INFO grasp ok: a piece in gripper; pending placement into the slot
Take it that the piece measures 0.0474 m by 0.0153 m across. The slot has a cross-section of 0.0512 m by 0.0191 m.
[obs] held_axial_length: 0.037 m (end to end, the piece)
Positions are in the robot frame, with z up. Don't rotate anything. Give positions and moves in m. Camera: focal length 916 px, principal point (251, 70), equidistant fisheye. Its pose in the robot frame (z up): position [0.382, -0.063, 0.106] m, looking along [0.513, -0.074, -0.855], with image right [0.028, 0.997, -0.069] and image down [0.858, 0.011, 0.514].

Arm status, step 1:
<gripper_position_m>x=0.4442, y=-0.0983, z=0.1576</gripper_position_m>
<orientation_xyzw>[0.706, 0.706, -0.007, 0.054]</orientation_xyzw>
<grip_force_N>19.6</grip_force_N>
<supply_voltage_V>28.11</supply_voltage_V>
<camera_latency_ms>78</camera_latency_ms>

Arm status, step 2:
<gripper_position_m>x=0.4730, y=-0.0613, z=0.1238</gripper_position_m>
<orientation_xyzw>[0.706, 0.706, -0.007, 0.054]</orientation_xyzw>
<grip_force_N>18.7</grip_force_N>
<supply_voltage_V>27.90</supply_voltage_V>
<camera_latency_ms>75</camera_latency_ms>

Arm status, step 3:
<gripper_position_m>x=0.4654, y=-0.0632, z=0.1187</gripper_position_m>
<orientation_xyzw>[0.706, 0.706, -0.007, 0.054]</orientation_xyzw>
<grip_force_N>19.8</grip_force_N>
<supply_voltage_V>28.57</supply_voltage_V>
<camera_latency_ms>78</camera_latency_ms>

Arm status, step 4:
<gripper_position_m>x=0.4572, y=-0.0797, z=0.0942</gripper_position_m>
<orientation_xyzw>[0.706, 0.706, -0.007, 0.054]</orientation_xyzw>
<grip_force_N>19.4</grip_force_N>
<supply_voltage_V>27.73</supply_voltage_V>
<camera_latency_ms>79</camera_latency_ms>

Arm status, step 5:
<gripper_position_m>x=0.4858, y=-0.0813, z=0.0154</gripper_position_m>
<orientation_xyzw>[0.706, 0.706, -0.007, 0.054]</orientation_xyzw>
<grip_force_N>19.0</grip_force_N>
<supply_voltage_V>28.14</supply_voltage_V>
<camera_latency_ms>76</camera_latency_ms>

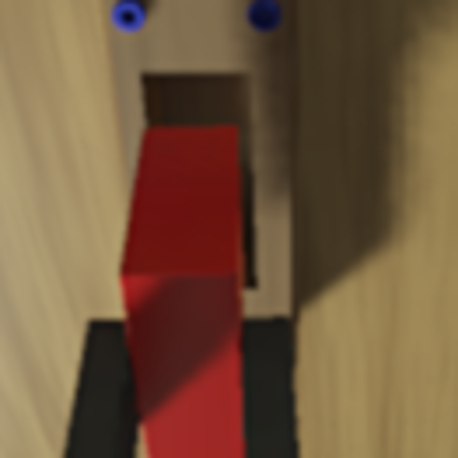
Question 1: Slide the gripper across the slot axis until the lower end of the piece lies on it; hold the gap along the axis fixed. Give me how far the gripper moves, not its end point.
x=-0.0017, y=-0.0004, z=0.0000
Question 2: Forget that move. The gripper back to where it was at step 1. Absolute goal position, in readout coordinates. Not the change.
x=0.4442, y=-0.0983, z=0.1576
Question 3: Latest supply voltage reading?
28.14 V
